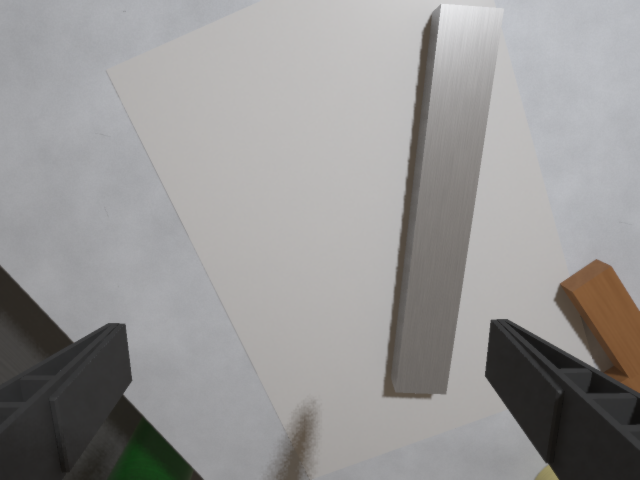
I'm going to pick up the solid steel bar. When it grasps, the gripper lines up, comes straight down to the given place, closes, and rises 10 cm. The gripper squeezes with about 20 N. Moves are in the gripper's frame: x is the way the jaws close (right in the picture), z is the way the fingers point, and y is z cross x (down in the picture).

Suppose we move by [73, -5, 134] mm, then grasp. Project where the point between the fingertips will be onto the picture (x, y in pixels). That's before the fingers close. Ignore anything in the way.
[437, 224]

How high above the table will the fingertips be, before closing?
9 mm

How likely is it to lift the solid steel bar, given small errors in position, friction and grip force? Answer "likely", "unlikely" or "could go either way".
likely

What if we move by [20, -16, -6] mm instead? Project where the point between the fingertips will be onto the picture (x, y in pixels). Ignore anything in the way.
[387, 302]

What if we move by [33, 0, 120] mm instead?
[369, 240]

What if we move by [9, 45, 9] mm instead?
[339, 463]
